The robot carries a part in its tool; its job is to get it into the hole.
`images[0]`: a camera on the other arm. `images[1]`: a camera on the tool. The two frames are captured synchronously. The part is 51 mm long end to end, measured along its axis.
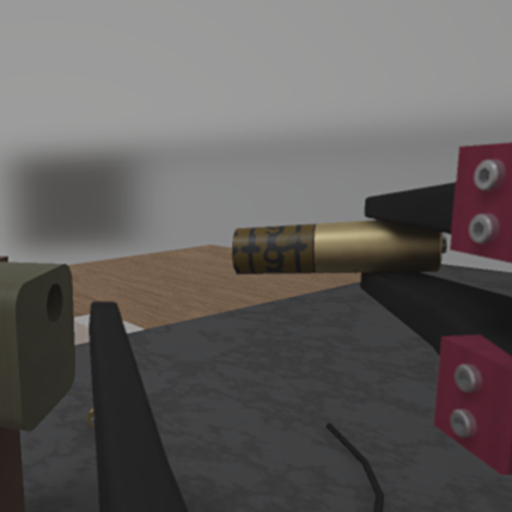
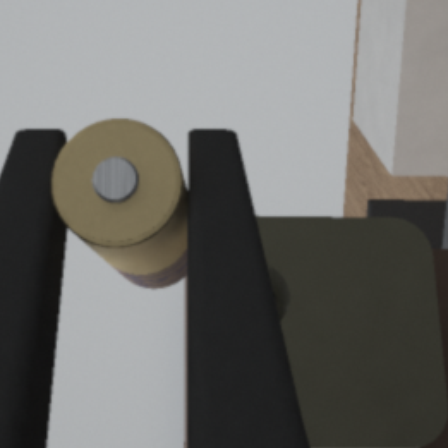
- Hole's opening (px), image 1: (55, 303)
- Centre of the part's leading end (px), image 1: (236, 251)
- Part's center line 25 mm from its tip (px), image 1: (328, 248)
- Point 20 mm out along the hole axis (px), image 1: (105, 306)
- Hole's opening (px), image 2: (255, 296)
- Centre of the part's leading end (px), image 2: (155, 243)
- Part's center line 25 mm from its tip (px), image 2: (139, 218)
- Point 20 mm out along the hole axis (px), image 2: (265, 274)
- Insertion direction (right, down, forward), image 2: [-0.03, 0.40, 0.92]
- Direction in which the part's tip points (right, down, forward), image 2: [0.05, 0.27, 0.96]
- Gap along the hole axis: 0.0648 m
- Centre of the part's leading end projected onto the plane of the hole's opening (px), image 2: (155, 322)
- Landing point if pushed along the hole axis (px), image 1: (45, 247)

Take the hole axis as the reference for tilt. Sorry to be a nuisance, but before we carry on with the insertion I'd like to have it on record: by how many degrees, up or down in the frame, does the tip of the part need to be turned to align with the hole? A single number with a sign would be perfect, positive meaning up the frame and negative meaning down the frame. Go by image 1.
+3°

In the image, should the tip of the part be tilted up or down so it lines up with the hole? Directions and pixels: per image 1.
up

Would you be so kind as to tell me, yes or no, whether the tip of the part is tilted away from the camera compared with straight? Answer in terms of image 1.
Yes

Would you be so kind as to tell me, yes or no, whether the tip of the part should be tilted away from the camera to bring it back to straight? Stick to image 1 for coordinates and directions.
No

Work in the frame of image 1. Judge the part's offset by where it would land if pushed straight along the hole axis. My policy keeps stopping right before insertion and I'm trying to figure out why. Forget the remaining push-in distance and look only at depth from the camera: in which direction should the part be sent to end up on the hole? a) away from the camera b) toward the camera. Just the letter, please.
a

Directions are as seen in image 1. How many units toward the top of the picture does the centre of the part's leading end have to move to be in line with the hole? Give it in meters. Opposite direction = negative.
-0.0204

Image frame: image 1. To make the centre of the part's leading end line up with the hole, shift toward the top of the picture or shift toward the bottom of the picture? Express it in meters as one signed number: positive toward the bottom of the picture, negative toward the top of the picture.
0.0204

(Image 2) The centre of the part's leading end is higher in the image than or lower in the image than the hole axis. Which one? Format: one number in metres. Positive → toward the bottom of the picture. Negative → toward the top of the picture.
0.0061

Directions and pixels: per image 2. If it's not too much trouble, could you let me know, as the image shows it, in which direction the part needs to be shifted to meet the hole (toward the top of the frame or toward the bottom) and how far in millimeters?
Toward the top of the frame, 6.1 mm
